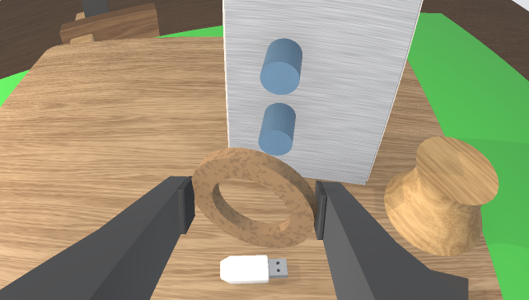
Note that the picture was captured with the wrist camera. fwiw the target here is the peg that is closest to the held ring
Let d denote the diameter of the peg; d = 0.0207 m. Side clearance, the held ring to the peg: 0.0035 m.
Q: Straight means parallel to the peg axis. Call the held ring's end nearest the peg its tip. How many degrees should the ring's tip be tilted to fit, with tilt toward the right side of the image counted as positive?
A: -12°
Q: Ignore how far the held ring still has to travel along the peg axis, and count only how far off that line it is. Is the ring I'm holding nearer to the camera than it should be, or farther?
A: It's nearer than it should be.
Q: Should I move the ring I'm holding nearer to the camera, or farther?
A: I should move it farther.
